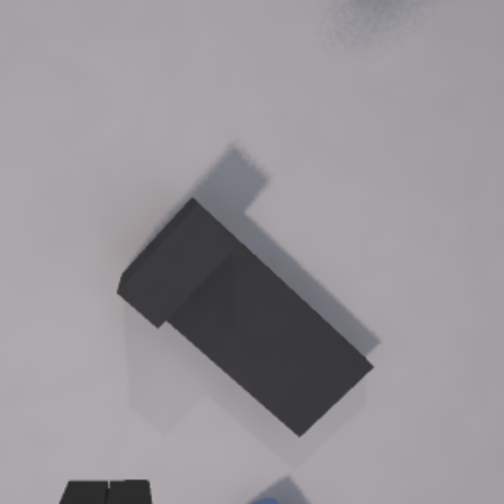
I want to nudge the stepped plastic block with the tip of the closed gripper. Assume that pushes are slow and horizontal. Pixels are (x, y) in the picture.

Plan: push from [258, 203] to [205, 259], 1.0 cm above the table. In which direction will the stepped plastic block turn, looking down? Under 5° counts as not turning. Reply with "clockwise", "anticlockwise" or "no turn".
anticlockwise
